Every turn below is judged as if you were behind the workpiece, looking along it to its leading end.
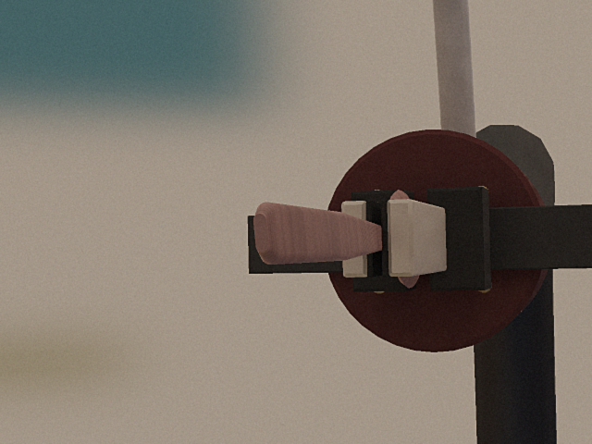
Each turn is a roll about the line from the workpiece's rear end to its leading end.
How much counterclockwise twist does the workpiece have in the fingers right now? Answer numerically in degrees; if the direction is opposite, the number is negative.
-5
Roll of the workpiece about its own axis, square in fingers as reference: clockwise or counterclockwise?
clockwise
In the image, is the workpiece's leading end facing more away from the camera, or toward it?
toward
